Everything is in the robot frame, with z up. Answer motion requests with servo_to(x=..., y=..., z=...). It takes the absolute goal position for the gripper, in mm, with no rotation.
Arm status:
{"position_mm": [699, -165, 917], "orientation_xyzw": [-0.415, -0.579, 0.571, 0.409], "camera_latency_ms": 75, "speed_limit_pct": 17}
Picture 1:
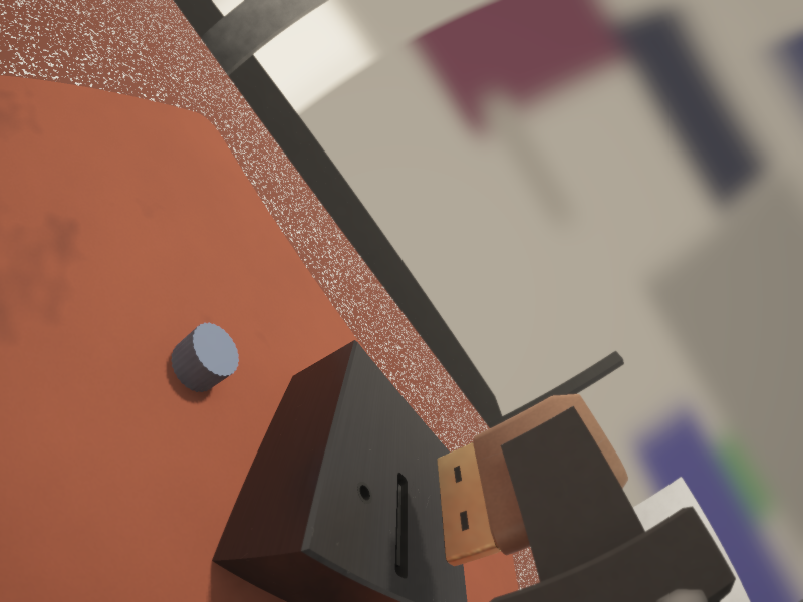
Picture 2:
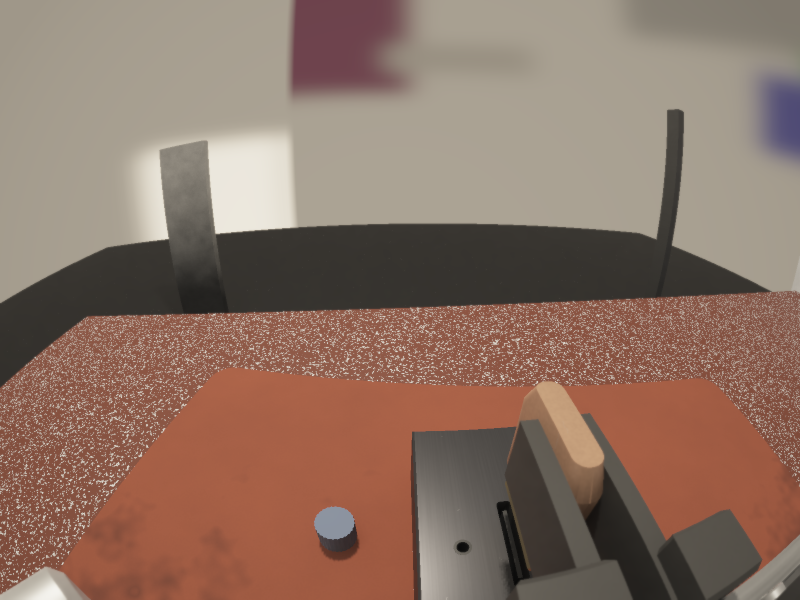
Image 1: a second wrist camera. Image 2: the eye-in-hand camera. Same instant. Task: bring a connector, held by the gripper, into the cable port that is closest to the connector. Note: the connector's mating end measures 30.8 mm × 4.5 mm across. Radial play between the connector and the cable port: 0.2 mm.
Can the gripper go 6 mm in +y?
servo_to(x=699, y=-159, z=917)
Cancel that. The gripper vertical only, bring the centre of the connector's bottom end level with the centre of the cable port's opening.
servo_to(x=699, y=-165, z=905)
